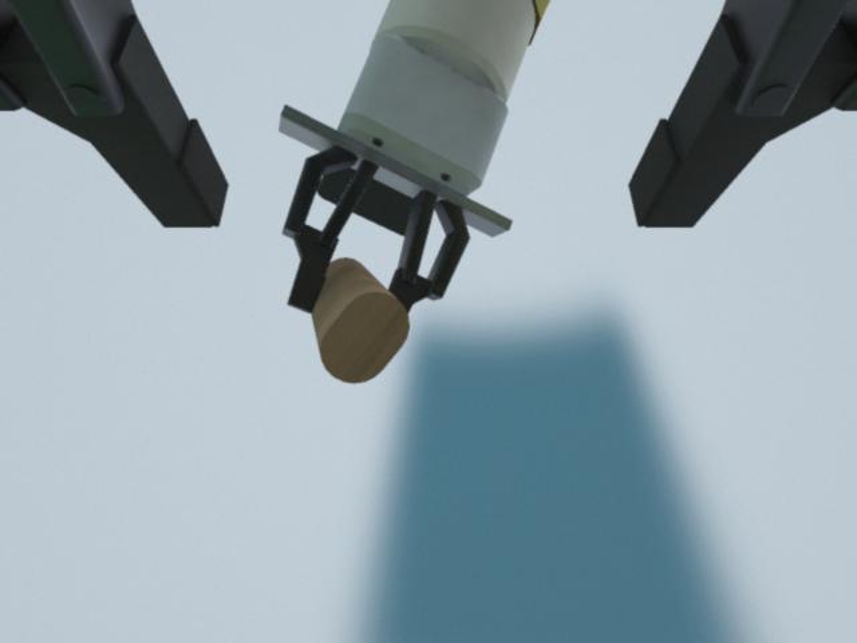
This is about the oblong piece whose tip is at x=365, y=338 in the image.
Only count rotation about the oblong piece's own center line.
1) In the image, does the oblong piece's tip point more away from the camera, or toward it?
Toward

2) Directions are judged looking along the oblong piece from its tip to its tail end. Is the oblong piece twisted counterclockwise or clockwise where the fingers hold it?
Clockwise

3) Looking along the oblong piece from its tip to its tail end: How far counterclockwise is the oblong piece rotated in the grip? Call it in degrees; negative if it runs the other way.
-15
